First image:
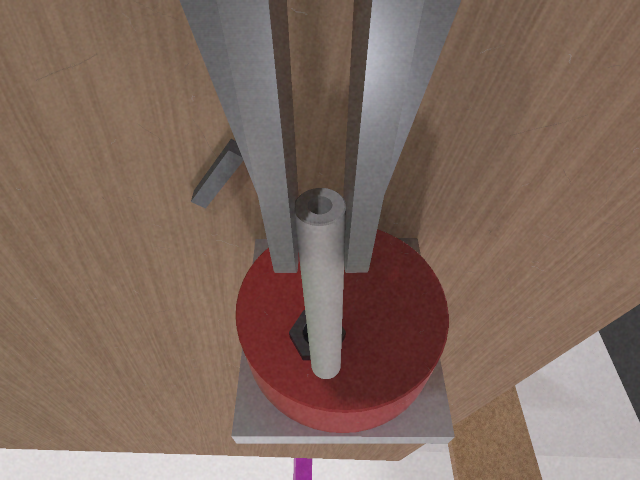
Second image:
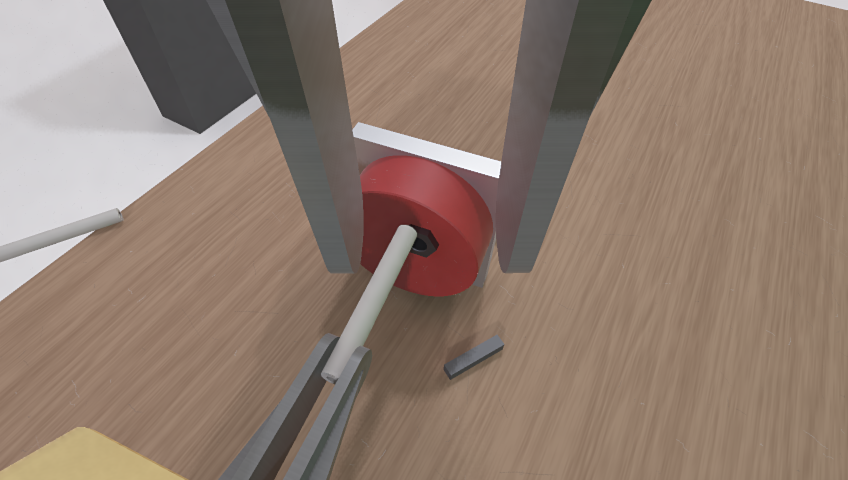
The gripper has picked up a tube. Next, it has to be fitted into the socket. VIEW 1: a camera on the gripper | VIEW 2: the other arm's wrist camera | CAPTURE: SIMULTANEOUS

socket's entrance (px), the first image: (317, 331)
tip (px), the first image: (326, 364)
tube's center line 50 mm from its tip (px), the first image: (322, 280)
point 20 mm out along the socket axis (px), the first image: (316, 304)
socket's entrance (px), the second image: (417, 244)
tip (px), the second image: (407, 231)
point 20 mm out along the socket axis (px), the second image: (401, 275)
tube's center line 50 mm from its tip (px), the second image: (361, 322)
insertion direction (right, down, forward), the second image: [0.37, -0.73, 0.58]
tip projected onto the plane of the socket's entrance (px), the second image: (411, 224)
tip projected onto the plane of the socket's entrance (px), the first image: (326, 370)

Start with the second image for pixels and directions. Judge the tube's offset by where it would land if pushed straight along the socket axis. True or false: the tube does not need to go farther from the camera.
False

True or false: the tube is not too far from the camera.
True

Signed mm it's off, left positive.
7 mm

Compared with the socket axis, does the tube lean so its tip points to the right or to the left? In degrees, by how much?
left, 1 degree

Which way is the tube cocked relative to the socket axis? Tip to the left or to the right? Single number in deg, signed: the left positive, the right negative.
+1

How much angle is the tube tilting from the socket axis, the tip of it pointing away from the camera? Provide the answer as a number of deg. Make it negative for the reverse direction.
0

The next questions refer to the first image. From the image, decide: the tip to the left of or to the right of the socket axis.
right

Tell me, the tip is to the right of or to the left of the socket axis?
right
